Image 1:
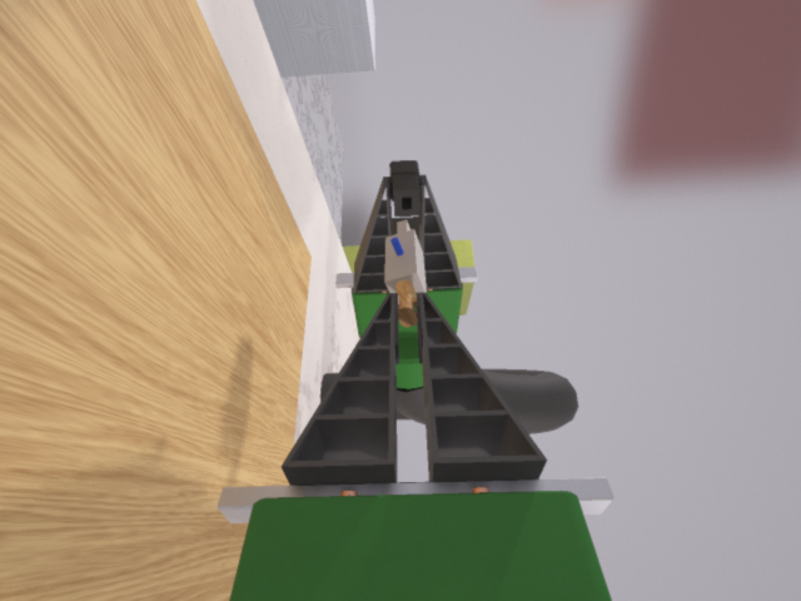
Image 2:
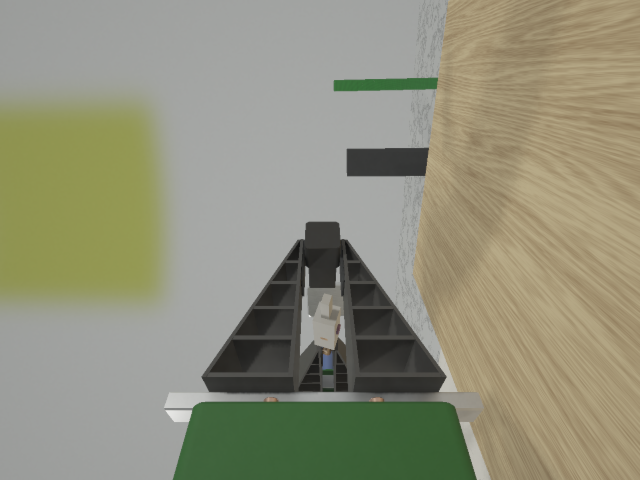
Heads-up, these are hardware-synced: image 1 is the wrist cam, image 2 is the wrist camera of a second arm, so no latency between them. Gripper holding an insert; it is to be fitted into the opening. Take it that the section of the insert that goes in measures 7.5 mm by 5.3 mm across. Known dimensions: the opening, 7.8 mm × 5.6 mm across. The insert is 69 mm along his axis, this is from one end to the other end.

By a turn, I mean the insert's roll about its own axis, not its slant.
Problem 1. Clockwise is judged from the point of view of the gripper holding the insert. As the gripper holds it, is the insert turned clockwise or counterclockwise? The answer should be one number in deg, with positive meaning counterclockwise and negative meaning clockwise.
18

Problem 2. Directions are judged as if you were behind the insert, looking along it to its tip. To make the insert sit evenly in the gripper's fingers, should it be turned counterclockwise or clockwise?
Clockwise

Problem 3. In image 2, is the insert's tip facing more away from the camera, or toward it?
Toward

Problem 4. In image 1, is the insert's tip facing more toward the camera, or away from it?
Away

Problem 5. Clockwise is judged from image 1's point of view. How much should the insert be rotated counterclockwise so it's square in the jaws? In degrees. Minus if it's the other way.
-18
